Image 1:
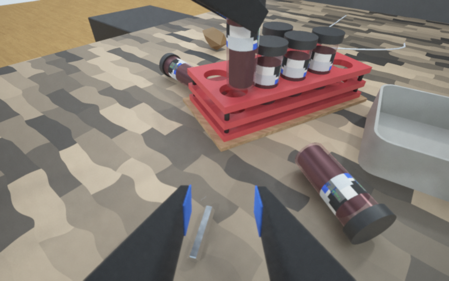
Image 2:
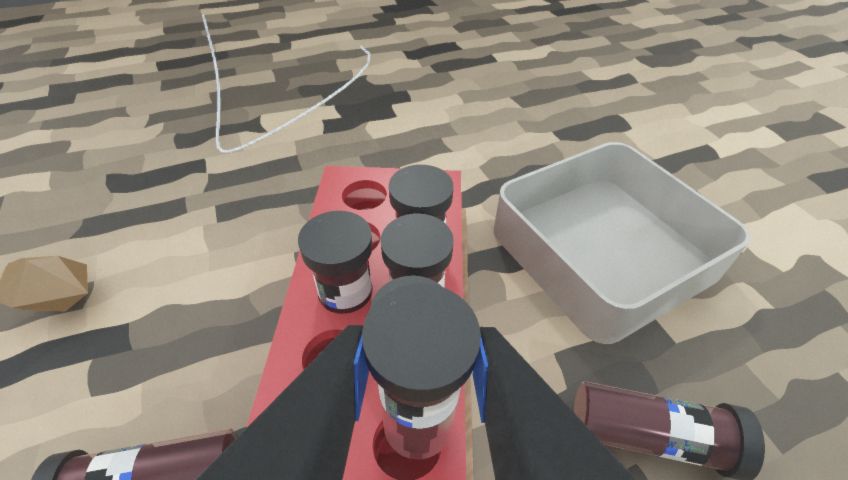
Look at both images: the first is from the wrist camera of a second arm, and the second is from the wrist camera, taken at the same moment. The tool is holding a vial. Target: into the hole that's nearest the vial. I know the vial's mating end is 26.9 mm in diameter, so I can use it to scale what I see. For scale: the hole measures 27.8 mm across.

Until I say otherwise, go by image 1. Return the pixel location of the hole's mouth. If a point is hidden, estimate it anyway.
x=233, y=90
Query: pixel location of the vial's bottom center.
x=240, y=83
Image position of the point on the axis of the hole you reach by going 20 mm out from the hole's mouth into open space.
x=234, y=70
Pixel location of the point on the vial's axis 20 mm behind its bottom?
x=241, y=63
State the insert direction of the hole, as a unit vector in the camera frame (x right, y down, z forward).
[-0.02, 0.76, 0.65]
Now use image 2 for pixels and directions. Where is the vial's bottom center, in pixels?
x=417, y=423
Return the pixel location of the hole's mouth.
x=407, y=443
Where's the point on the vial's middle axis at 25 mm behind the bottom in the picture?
x=418, y=399
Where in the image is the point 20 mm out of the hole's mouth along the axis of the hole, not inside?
x=406, y=424
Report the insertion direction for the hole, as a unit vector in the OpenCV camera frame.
[-0.01, 0.67, 0.74]
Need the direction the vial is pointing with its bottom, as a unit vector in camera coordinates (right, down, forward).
[-0.02, 0.65, 0.76]
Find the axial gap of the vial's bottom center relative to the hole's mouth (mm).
7.2
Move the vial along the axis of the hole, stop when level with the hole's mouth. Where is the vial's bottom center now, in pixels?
x=417, y=430
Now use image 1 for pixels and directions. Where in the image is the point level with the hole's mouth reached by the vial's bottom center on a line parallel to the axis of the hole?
x=240, y=90
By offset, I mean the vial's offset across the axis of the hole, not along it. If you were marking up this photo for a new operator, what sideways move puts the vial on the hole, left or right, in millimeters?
Left, 6.5 mm
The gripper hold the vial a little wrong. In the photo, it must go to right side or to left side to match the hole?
Left side
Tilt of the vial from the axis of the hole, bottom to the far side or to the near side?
far side
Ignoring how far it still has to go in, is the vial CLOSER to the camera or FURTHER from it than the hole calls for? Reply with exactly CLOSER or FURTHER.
CLOSER
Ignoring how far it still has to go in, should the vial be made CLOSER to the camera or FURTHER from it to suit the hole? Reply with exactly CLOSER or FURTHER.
FURTHER
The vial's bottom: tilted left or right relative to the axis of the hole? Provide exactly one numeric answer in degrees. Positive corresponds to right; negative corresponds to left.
1
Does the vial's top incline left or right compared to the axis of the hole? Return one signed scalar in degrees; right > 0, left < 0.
-1
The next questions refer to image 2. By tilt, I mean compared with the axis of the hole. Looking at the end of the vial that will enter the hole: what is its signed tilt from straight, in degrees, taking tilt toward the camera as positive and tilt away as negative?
-2°
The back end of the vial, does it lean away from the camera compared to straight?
No
